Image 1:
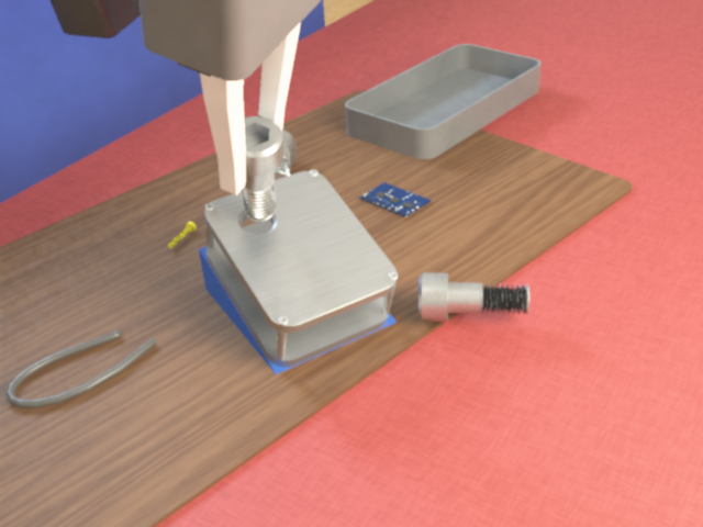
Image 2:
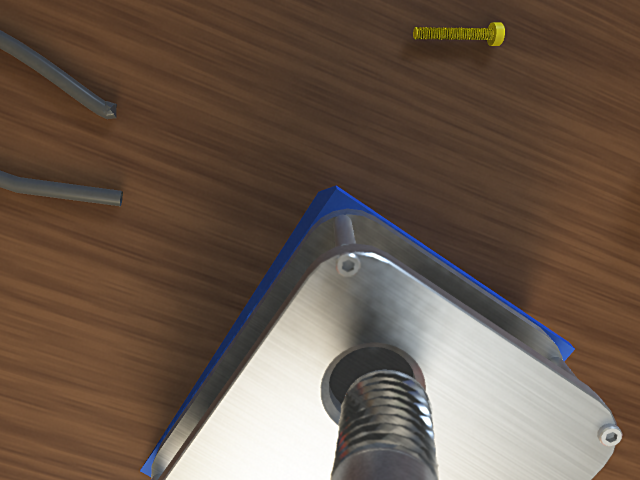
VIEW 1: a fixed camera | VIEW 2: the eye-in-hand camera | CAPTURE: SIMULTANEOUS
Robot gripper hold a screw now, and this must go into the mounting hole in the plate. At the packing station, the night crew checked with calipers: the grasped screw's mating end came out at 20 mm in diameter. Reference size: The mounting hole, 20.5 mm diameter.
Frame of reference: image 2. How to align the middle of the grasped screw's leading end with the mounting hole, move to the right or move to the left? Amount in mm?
Left, 2.4 mm
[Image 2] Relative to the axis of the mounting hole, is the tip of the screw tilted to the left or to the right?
Right
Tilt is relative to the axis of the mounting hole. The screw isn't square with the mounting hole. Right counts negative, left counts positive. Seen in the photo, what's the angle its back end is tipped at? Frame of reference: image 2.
7°
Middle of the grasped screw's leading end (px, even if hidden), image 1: (259, 209)
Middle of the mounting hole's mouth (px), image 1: (257, 220)
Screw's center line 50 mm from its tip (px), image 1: (256, 156)
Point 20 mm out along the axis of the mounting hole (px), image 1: (258, 198)
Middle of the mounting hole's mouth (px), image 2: (373, 390)
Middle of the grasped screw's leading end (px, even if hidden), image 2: (386, 407)
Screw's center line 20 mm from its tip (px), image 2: (385, 462)
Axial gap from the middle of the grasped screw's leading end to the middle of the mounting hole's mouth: 7.5 mm
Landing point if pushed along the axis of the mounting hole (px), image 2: (383, 390)
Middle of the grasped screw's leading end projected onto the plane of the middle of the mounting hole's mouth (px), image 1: (259, 218)
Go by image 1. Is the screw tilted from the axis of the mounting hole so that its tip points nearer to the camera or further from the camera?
Further
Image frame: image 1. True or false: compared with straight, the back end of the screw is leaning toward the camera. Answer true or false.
true
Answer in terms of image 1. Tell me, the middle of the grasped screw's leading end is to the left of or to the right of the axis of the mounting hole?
Right
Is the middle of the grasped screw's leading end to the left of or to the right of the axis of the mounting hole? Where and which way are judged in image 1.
Right
